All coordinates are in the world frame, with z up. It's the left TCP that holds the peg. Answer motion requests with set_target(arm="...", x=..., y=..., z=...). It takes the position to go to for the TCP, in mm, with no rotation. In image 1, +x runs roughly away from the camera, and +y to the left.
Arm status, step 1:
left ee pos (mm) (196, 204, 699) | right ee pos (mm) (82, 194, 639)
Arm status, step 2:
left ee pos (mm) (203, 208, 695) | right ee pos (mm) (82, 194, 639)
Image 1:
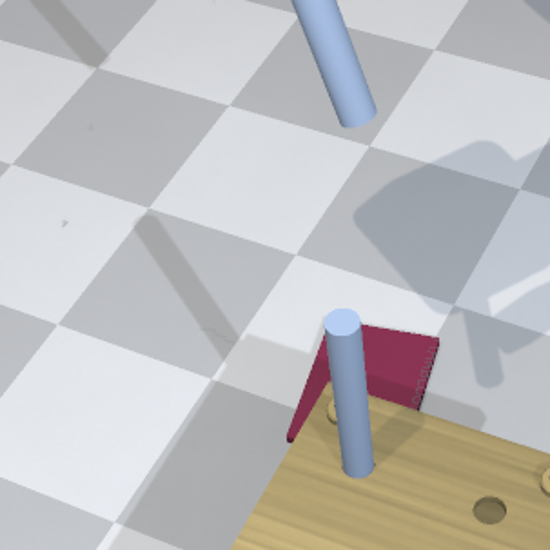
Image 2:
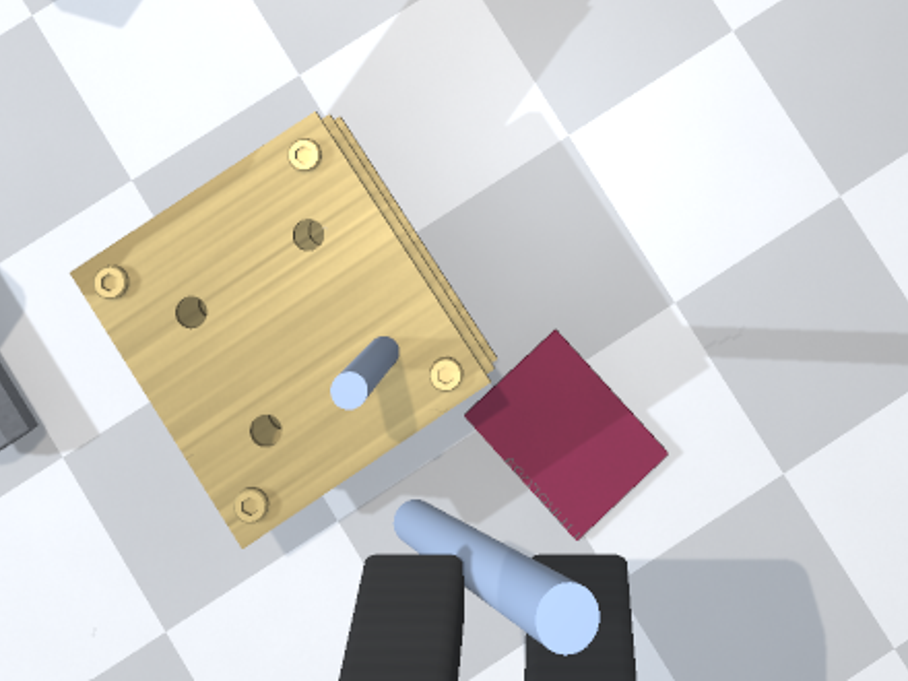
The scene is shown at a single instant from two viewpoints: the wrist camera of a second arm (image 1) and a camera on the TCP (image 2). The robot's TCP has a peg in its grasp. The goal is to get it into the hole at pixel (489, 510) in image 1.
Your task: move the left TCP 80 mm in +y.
set_target(arm="left", x=203, y=288, z=695)

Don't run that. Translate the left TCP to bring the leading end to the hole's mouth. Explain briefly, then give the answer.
Now at (203, 208, 695)
Move by (-25, -20, -59)
x: 203 - 25 = 178
y: 208 - 20 = 188
z: 695 - 59 = 636
Answer: set_target(arm="left", x=178, y=188, z=636)
